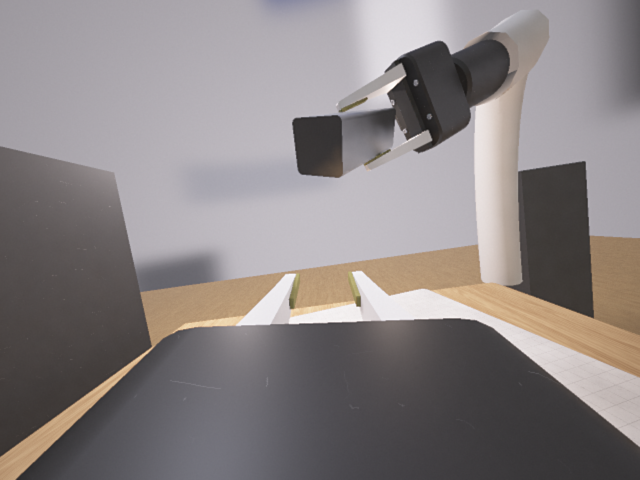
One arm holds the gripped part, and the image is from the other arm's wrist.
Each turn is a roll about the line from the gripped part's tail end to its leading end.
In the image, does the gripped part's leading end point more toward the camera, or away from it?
Toward
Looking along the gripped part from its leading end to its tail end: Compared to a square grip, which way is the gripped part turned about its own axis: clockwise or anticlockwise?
Clockwise
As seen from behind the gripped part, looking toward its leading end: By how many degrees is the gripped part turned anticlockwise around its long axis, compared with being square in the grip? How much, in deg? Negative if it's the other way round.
29
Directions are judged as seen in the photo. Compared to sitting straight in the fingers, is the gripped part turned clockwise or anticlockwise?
Clockwise
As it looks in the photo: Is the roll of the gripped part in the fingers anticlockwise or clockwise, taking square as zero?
Clockwise
